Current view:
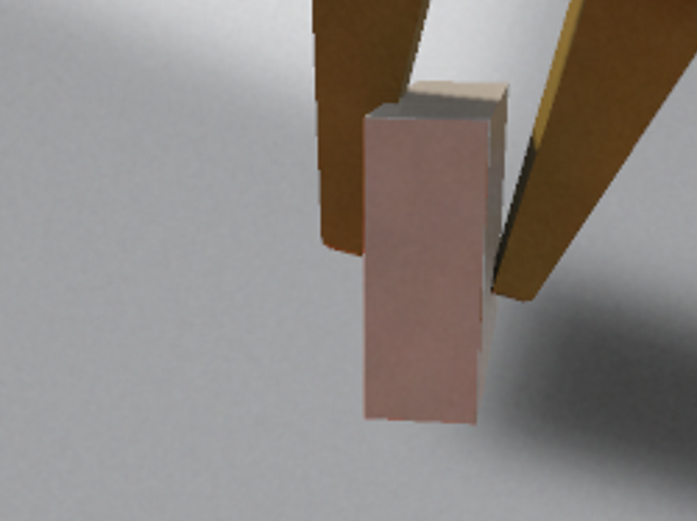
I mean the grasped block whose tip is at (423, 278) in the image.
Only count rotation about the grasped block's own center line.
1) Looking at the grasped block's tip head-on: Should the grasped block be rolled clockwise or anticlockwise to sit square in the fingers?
clockwise
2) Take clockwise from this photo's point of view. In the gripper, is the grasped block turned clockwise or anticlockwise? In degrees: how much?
14° anticlockwise
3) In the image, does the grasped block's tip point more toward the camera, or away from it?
toward
